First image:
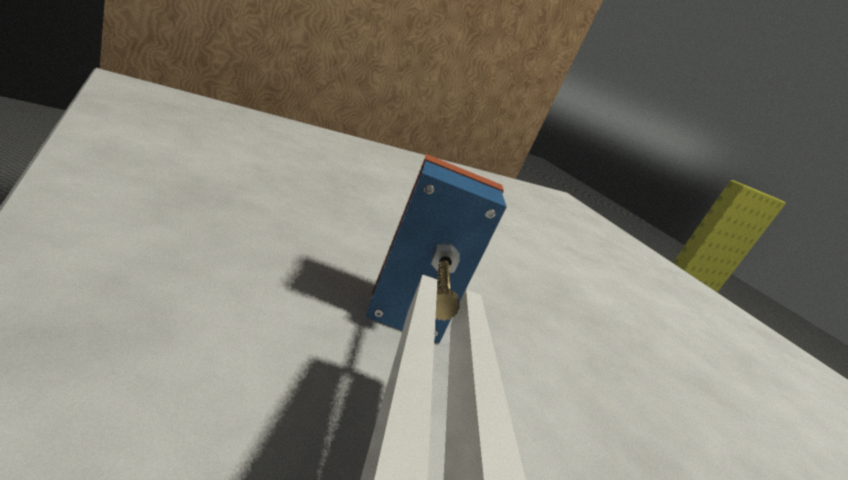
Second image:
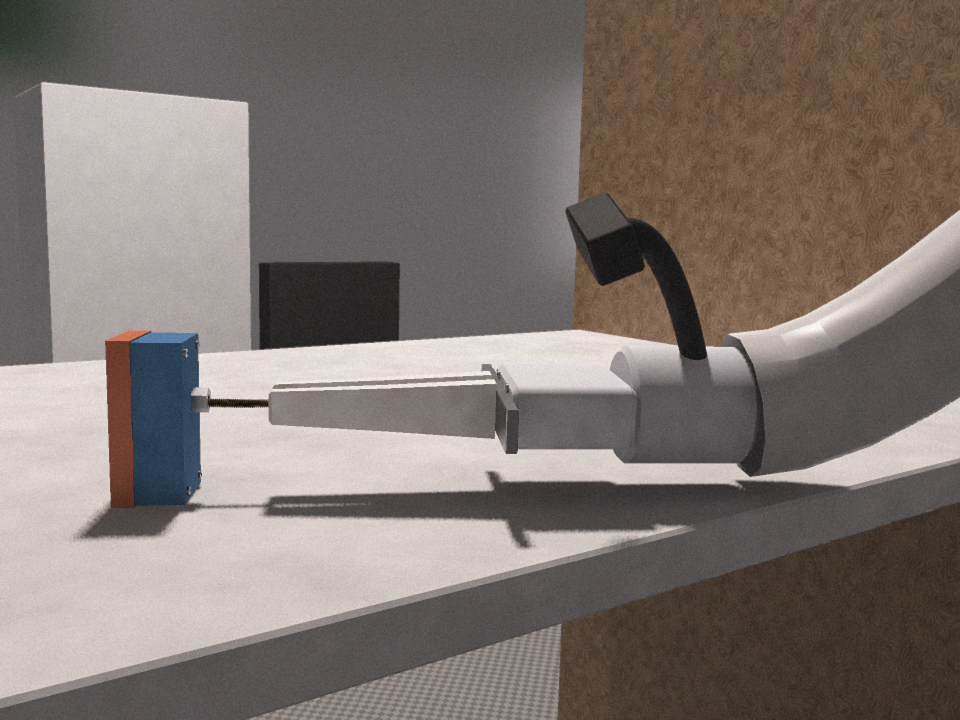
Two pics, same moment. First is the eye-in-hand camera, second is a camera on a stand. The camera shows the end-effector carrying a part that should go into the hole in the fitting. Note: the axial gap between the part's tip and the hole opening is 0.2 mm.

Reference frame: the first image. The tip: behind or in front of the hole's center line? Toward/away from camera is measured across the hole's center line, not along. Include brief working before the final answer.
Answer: The first image: tip at (443, 265), hole at (445, 262)
The second image: tip at (209, 402), hole at (208, 399)
Let g be the gap along the axis, d the offset away from the first image's camera, and s the offset to the right in the first image
s ≈ -0.6 mm
In the first image it looks 1.4 mm out along the axis: 0.43 g + 0.9 d = 1.4
In the second image it looks 0.3 mm out along the axis: 0.98 g + 0.09 d + 0.15 s = 0.3
Solving: g = 0.3 mm, d = 1.4 mm
So: Behind
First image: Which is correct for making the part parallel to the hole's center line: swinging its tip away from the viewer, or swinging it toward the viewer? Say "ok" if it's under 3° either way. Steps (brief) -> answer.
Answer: If it were straight, the part would be seen about 26° from end-on
It's seen about 27° from end-on
Its tail end leans 27 - 26 = 1° away from the viewer, so its tip points toward the viewer
So: ok
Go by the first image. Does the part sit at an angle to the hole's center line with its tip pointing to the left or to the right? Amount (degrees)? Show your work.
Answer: Tip at (443, 265)
30 mm back along its center line: (443, 300)
If it were straight, that would be at (441, 298)
The difference has a component of 1.8 px to the right
At about 2.56 px/mm, that's 1.8 / 2.56 = 0.7 mm
Its tail end leans asin(0.7 / 30) = 1° that way, so its tip points to the left
So: 1° left
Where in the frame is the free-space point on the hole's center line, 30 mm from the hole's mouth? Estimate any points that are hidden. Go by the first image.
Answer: (443, 295)
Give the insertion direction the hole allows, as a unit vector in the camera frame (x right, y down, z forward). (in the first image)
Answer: [0.06, -0.39, 0.92]
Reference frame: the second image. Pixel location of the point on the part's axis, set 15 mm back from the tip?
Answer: (239, 403)
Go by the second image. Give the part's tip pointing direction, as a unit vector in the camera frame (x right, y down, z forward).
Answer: [-0.99, -0.02, -0.13]
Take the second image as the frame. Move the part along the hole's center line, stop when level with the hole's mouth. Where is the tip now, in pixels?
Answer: (208, 402)
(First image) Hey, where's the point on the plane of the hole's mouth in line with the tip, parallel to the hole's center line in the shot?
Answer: (443, 264)
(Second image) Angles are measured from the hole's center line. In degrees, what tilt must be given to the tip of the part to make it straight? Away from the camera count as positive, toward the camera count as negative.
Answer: +2°
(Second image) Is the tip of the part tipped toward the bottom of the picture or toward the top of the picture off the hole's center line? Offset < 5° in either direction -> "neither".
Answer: neither
